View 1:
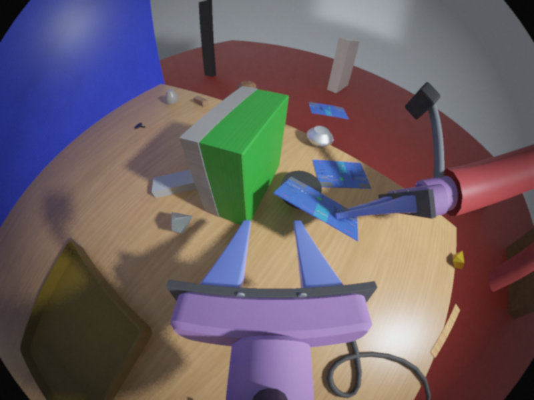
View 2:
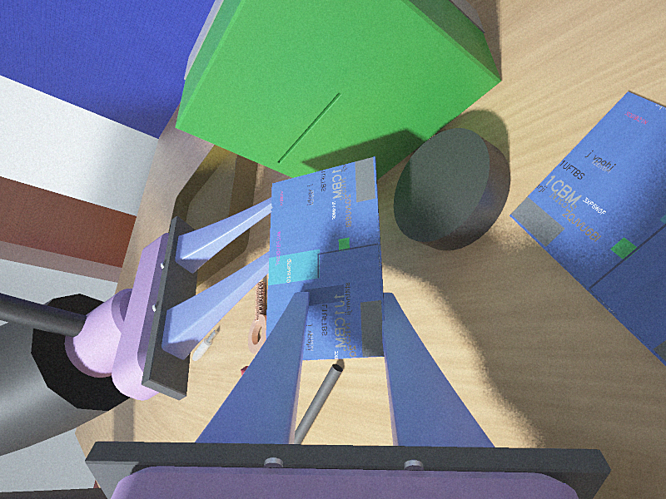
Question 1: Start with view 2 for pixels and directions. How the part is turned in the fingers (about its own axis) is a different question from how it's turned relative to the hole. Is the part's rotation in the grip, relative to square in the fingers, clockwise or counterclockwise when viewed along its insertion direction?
Counterclockwise
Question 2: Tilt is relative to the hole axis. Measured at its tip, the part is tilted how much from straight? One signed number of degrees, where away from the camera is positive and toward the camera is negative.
-10°
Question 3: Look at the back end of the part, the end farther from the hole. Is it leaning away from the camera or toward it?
Away
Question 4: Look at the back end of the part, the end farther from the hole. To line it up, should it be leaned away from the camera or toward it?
Toward it
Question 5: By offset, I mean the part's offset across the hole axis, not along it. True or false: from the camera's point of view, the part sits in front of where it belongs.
False
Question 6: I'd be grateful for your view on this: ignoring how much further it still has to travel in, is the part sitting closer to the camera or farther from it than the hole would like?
farther
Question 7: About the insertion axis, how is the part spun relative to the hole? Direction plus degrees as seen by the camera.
CW 28°
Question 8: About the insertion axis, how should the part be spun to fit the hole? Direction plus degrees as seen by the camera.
CCW 28°
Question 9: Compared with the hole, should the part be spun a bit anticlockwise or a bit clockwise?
anticlockwise
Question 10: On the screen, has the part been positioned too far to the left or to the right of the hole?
It has been positioned too far to the right.
